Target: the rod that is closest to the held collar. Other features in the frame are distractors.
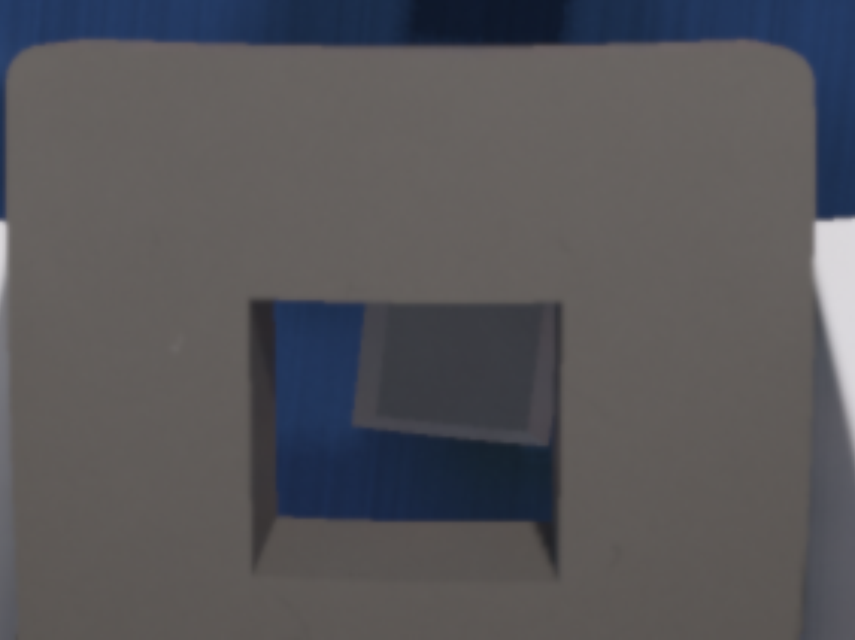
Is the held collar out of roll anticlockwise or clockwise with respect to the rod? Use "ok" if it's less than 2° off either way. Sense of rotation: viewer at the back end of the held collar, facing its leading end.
anticlockwise

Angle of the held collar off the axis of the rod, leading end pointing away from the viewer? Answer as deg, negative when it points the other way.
5

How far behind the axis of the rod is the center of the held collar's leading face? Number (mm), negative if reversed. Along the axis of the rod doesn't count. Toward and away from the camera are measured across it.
-1.2

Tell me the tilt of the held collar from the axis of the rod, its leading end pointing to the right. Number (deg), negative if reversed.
0
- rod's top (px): (459, 357)
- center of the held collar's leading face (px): (414, 397)
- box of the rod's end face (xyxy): [375, 278, 545, 432]
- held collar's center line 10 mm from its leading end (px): (406, 437)
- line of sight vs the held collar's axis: 16°
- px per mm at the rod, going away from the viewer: 11.0

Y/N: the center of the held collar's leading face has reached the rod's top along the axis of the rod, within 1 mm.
no
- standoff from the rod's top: 13.9 mm
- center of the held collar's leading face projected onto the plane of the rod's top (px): (425, 339)
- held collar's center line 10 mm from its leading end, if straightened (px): (404, 448)
